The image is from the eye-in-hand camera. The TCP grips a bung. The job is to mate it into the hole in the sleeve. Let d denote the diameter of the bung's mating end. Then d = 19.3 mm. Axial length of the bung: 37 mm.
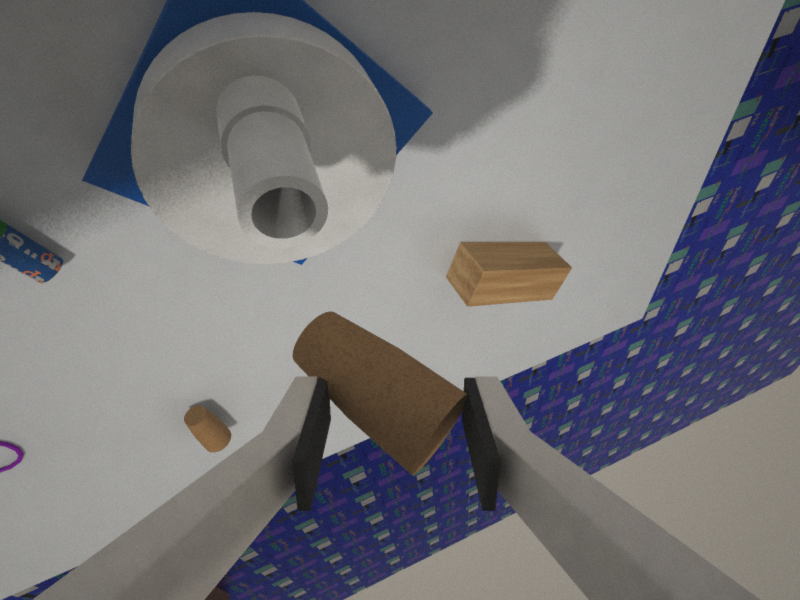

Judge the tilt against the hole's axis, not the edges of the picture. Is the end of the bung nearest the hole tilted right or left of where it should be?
left
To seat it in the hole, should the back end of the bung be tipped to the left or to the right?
left
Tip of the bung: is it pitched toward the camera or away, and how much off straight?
Toward, 4°
